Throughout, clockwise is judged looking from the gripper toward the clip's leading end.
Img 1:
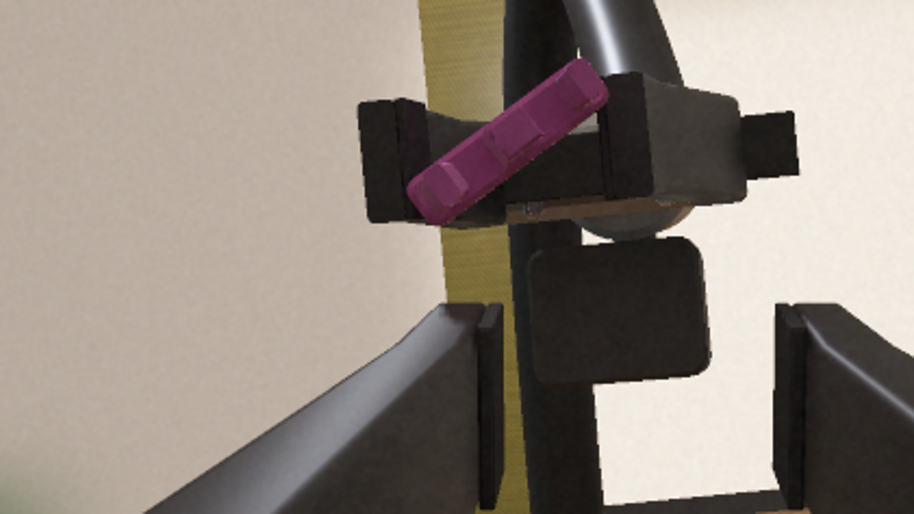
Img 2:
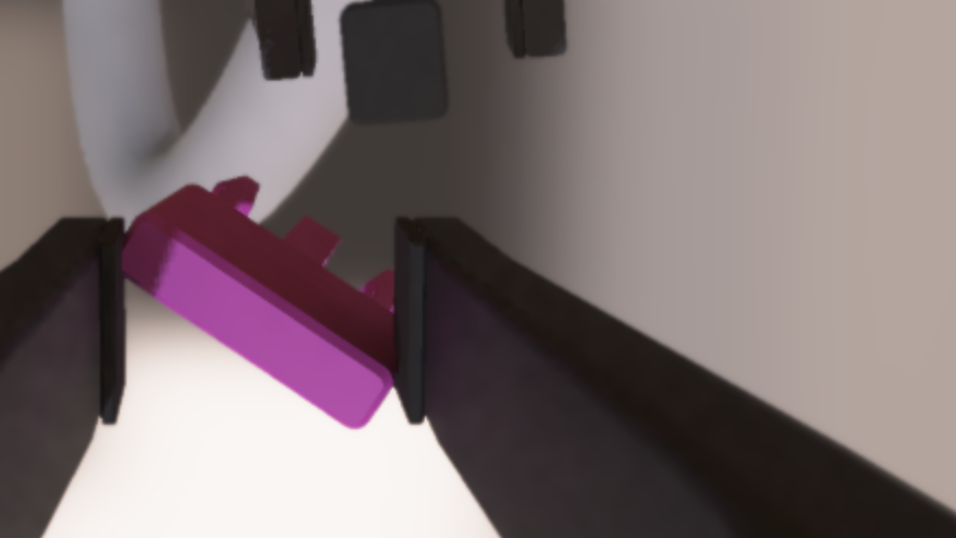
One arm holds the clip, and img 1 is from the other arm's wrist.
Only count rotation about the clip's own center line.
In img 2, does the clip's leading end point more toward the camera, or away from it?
Away

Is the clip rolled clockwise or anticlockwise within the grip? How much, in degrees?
Clockwise, 31°

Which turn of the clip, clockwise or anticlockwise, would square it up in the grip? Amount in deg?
Anticlockwise, 31°
